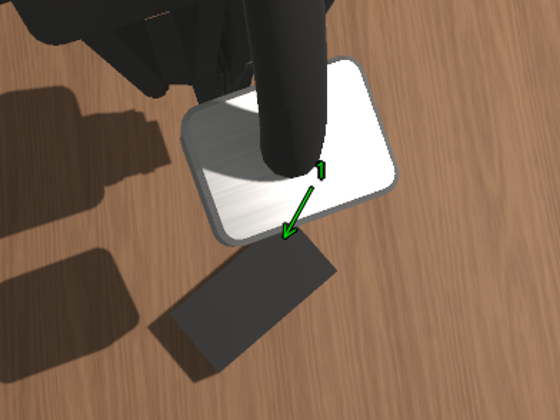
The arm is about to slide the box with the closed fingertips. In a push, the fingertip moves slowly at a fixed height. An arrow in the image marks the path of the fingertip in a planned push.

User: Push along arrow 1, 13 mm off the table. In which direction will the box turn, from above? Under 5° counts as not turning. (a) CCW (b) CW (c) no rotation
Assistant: c
